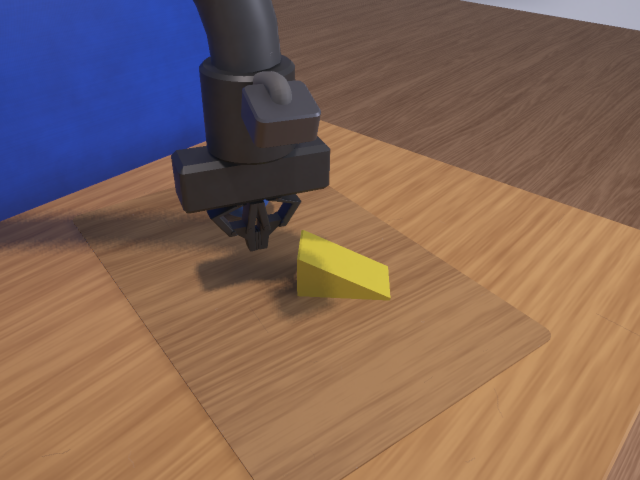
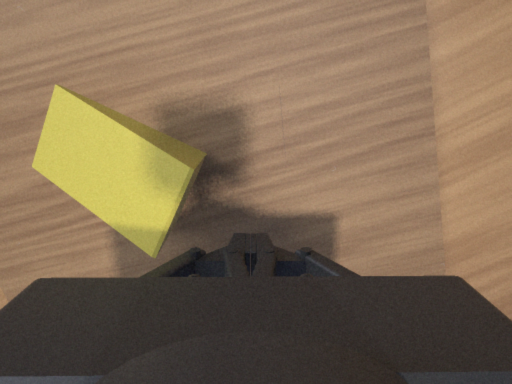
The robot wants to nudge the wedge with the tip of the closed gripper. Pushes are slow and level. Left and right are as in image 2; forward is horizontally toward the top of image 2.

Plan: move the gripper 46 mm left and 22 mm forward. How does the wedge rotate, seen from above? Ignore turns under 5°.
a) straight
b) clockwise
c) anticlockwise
a

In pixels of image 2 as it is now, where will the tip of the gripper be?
(150, 201)

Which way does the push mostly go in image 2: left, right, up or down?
left

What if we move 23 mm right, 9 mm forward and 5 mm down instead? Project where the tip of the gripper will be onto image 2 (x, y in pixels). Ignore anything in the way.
(297, 223)

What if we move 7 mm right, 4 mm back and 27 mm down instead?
(263, 229)

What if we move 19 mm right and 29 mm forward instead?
(291, 187)

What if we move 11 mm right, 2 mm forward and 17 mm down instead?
(271, 226)

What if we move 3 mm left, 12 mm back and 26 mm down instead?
(245, 243)

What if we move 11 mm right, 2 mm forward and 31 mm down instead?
(269, 216)
